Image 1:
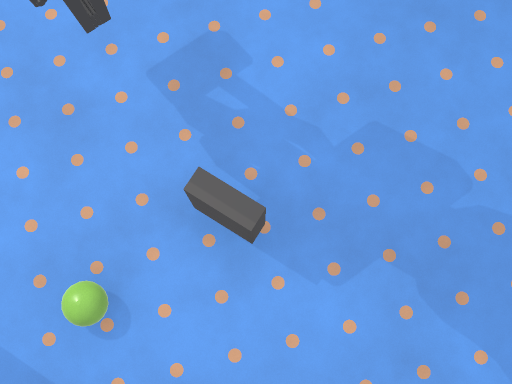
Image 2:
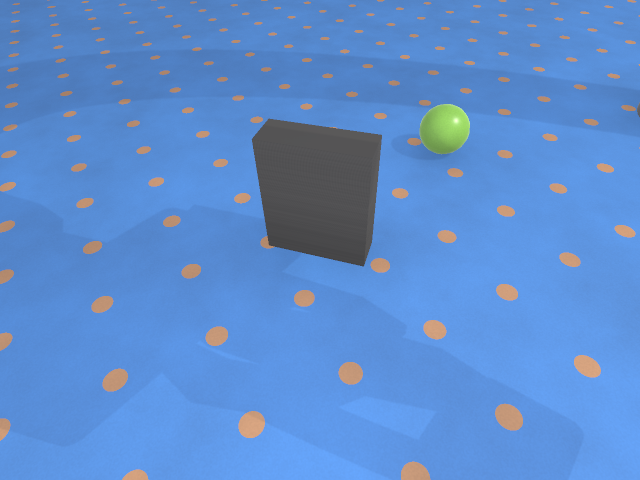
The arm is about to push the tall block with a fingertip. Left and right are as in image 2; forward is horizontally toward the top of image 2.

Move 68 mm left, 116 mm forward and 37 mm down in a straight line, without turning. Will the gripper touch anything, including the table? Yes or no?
No
